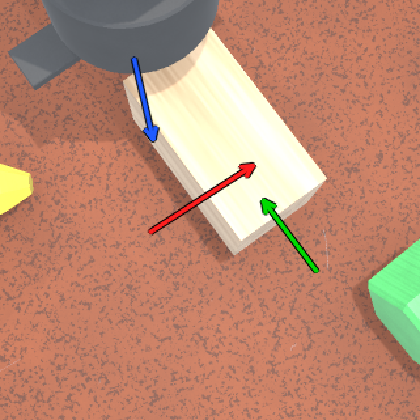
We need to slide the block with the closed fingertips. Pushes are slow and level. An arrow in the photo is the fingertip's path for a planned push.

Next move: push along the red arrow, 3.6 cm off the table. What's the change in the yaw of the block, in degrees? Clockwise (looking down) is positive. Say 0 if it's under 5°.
-40
